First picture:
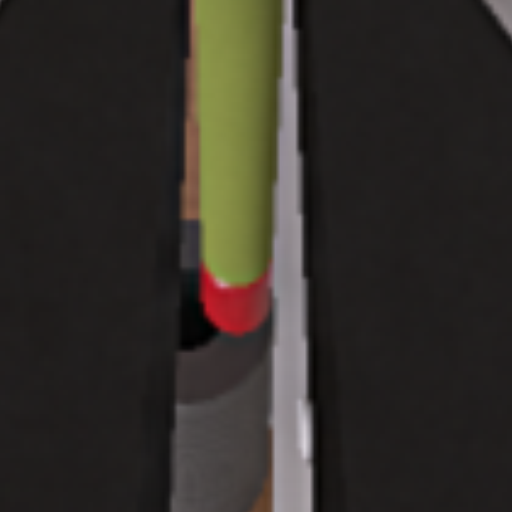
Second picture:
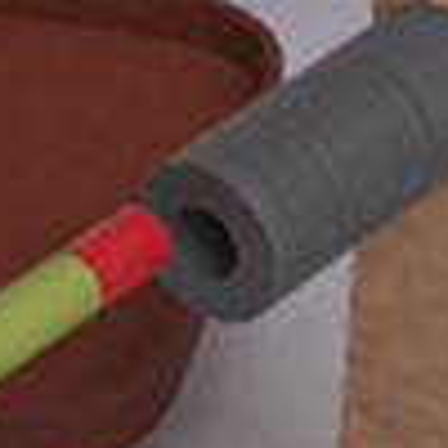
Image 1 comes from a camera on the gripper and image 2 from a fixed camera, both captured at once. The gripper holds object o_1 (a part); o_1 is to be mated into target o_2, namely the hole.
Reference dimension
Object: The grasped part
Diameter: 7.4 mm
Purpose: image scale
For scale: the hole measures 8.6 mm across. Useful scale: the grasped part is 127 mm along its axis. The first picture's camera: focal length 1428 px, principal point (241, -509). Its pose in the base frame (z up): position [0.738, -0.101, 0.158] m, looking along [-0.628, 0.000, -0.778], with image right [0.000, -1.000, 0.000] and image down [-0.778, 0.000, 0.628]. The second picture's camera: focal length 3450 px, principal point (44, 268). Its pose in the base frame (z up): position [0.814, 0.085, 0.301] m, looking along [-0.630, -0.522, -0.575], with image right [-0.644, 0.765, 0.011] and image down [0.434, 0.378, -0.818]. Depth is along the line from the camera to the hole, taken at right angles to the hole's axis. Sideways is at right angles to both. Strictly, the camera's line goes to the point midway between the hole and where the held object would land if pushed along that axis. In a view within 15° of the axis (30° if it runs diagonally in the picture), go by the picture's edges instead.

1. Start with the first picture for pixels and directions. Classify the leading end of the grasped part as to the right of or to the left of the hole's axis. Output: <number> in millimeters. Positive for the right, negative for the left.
+5

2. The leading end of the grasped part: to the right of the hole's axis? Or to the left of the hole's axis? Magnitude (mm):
5 mm right

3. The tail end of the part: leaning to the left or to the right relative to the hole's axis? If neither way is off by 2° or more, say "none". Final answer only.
none

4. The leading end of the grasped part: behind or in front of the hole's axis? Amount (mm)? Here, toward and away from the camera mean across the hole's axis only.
0 mm
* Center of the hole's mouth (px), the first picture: (186, 308)
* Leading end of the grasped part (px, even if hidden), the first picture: (237, 300)
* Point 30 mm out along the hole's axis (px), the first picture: (179, 177)
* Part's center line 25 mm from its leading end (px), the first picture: (238, 191)
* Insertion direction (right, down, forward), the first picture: [0.00, 0.78, 0.63]
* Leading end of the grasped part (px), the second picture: (149, 233)
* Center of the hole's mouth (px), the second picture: (205, 243)
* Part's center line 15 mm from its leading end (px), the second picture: (58, 294)
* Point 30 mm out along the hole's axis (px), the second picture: (21, 371)
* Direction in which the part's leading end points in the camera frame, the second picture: [0.65, -0.43, 0.63]
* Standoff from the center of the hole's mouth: 3 mm
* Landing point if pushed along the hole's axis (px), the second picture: (164, 223)
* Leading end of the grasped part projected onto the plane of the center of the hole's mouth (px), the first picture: (237, 309)
